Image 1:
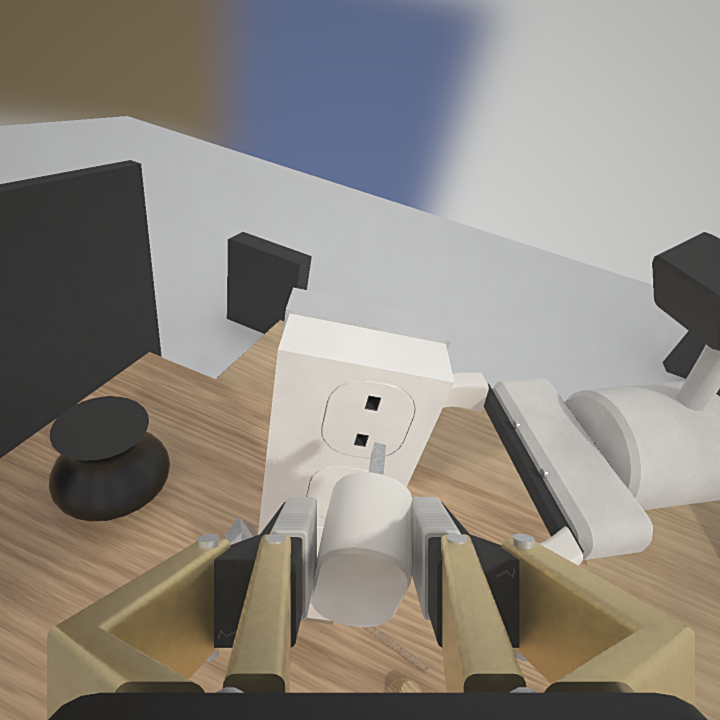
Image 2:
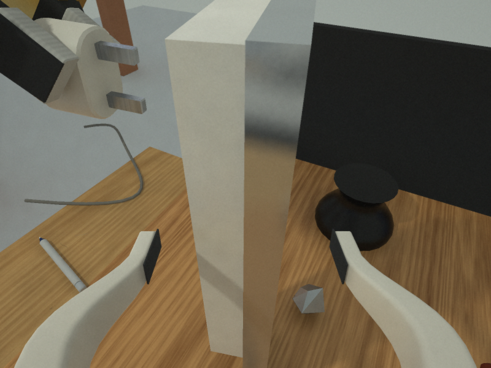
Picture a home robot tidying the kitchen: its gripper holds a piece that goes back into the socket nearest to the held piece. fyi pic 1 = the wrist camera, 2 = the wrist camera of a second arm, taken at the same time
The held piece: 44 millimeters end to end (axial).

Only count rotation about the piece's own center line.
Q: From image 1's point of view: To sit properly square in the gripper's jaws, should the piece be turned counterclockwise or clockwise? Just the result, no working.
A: counterclockwise
